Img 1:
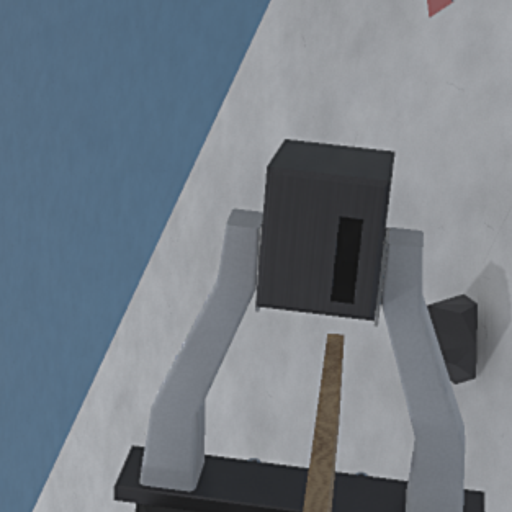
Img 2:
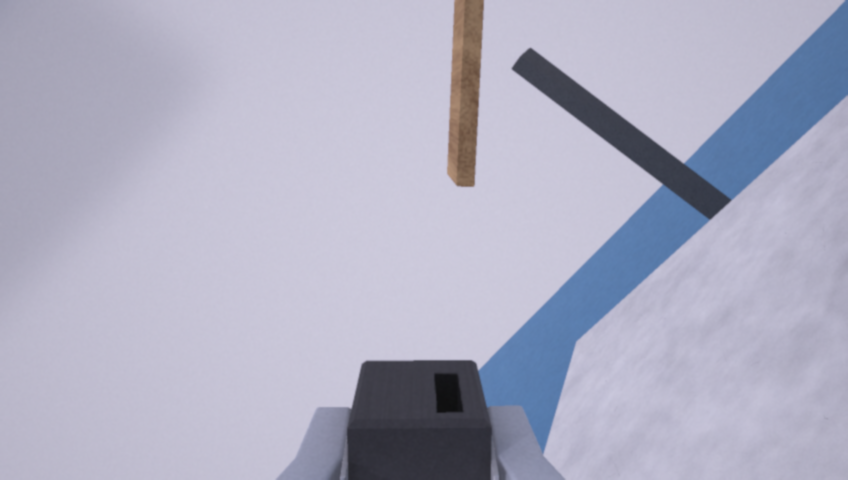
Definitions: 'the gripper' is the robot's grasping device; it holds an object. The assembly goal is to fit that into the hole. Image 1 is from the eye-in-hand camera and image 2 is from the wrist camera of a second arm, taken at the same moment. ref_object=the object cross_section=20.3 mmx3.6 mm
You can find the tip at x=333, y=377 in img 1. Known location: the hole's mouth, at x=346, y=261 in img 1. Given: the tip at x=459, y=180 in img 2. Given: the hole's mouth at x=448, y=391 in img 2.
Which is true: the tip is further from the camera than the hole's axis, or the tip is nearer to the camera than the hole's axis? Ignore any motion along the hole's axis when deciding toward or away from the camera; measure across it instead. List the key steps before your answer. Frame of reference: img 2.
Img 2: tip at x=459, y=180, hole at x=448, y=391
Img 1: tip at x=333, y=377, hole at x=346, y=261
Let g be the gap along the axis, d the offset away from img 2's camera, and s the offset to the right in img 2
s ≈ 2.4 mm
In img 2 it looks 42.8 mm out along the axis: 0.92 g + 0.4 d = 42.8
In img 1 it looks 24.5 mm out along the axis: 0.31 g - 0.95 d - 0.06 s = 24.5
Solving: g = 50.6 mm, d = -9.4 mm
=> Nearer

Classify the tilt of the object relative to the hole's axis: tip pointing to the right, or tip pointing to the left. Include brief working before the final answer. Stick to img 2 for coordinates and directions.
Tip at x=459, y=180
30 mm back along its center line: x=466, y=30
If it were straight, that would be at x=460, y=30
The difference has a component of 6.0 px to the right
At about 5.03 px/mm, that's 6.0 / 5.03 = 1.2 mm
Its back end leans asin(1.2 / 30) = 2° that way, so its tip points to the left
=> Left

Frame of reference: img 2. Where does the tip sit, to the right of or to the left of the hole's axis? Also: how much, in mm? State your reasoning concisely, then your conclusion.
Tip at x=459, y=180, hole at x=448, y=391
Gap along the axis ≈ 50.9 mm
Pushed straight in, it lands at x=458, y=408
Its miss has a component of 10.3 px to the right
Scale that way ≈ 4.35 px/mm
Offset = 10.3 / 4.35 = 2.4 mm
=> 2.4 mm right
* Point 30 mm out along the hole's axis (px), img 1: x=337, y=301
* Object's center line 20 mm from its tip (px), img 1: x=328, y=422
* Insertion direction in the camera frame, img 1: [0.09, -0.32, 0.94]
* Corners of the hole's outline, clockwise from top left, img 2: x=434, y=372, x=457, y=372, x=463, y=412, x=437, y=412
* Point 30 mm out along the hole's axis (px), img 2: x=448, y=267
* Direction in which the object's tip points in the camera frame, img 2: [-0.04, 0.98, 0.21]
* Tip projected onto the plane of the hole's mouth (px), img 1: x=350, y=297
